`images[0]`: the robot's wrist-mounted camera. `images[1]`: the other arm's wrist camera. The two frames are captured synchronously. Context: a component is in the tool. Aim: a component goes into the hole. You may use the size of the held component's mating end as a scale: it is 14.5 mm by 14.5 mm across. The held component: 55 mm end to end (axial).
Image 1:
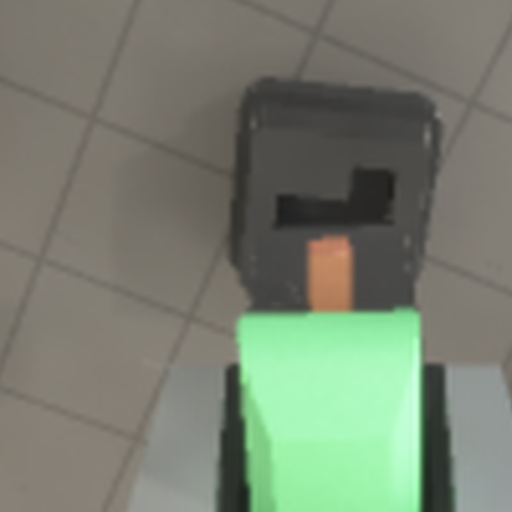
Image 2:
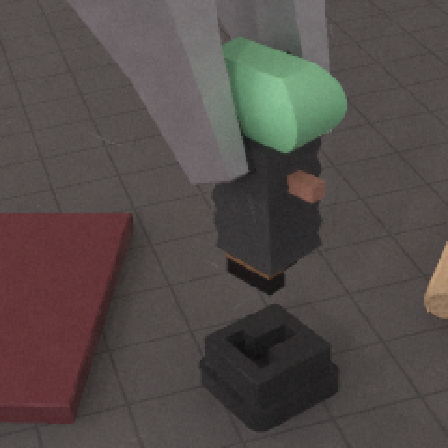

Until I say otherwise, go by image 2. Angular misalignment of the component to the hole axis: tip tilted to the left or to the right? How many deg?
0°

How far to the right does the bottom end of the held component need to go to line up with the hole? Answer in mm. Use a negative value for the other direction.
-1.5

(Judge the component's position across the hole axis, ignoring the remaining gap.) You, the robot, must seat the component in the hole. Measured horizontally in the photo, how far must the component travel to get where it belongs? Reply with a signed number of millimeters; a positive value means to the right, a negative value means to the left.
-1.5 mm

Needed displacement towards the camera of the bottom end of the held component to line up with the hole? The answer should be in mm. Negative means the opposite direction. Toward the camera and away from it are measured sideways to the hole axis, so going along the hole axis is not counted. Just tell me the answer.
-1.9

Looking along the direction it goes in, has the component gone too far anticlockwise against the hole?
Yes

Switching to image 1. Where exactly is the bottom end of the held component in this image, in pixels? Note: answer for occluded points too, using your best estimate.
[334, 274]

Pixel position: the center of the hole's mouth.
[332, 219]

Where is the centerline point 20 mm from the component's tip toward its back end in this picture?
[334, 354]

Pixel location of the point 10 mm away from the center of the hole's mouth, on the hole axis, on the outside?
[332, 249]

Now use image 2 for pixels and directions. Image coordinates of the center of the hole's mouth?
[266, 341]

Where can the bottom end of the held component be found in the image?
[269, 272]

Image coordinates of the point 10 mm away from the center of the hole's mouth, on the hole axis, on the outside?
[265, 309]

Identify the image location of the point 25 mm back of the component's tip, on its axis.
[265, 181]

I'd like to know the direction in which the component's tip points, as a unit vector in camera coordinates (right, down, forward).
[0.07, 0.79, 0.60]

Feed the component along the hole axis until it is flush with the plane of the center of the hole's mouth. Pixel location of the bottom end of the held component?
[273, 345]

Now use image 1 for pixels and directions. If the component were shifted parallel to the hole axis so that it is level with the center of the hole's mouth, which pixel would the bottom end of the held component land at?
[333, 202]

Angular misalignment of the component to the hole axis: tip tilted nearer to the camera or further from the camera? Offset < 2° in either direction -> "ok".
ok
